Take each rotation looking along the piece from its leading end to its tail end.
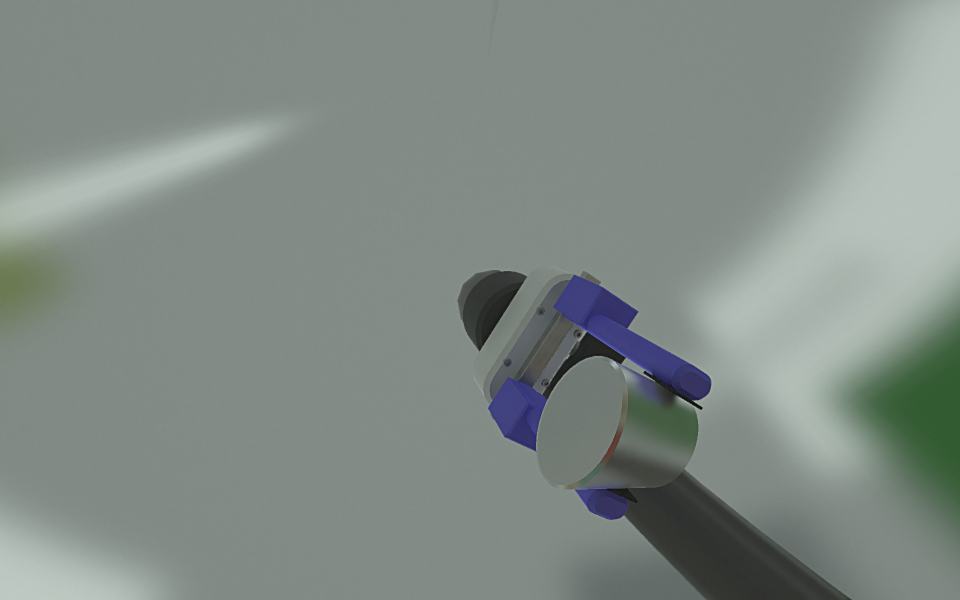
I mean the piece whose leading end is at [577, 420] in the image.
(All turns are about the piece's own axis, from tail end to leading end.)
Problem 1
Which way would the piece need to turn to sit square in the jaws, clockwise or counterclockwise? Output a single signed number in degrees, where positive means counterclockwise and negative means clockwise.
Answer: -9
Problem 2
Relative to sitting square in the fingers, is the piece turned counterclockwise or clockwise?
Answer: Counterclockwise
